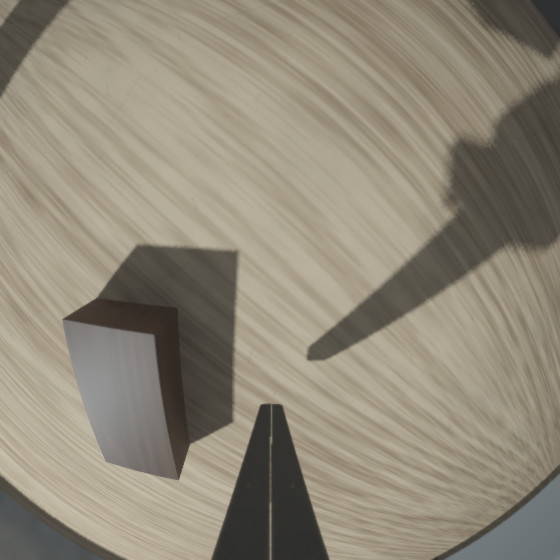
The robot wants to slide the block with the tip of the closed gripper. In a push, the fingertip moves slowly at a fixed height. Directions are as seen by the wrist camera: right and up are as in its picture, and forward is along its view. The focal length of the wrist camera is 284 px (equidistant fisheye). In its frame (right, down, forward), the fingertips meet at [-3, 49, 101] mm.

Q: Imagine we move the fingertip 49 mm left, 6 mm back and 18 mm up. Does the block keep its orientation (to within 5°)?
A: No.
